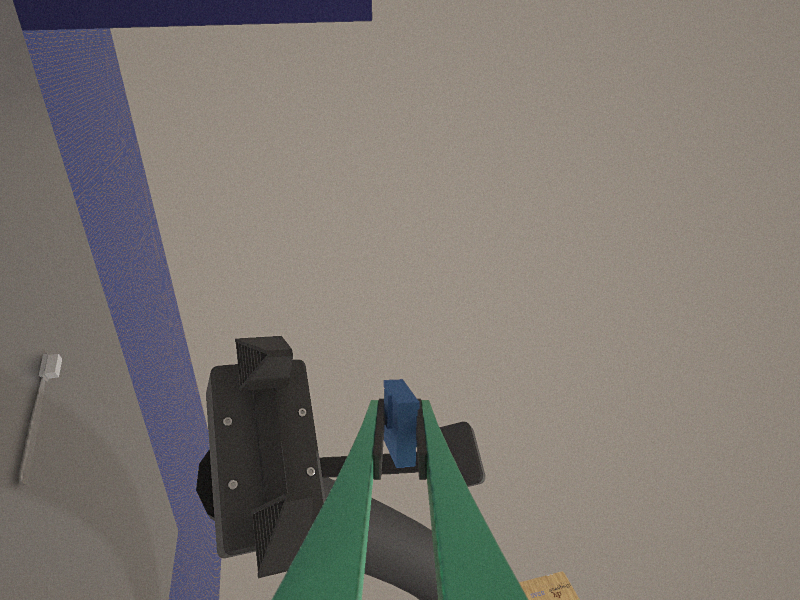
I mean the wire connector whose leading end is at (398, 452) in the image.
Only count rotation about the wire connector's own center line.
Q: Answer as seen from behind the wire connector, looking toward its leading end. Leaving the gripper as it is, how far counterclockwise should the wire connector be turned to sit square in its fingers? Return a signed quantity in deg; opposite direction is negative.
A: -13.0

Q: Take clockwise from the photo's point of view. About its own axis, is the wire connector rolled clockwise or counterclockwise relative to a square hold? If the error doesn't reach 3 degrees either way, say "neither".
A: Counterclockwise

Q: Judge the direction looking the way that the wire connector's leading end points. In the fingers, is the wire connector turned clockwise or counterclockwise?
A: Counterclockwise

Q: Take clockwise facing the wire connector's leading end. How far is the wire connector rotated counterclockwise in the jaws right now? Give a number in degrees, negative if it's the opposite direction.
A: -13.0
